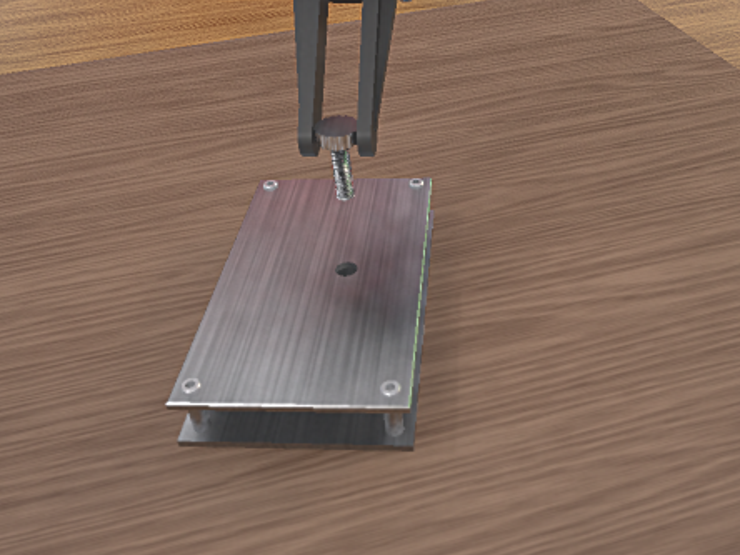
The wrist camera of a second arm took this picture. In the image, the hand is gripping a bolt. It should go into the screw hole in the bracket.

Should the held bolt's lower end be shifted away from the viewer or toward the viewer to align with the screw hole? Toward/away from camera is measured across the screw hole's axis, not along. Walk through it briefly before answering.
Tip at (345, 195), screw hole at (346, 269)
Gap along the axis ≈ 18.0 mm
Pushed straight in, it lands at (350, 240)
Its miss has a component of 27.9 px away from the viewer
Scale that way ≈ 1.83 px/mm
Offset = 27.9 / 1.83 = 15.2 mm
Answer: toward
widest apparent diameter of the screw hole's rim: 23 px
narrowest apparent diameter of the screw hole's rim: 14 px
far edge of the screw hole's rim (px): (345, 262)
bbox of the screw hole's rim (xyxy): [335, 262, 357, 276]
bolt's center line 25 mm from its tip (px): (337, 128)
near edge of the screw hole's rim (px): (347, 276)
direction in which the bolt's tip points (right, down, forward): [0.07, 0.84, 0.53]
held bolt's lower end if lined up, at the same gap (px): (340, 223)
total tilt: 0°
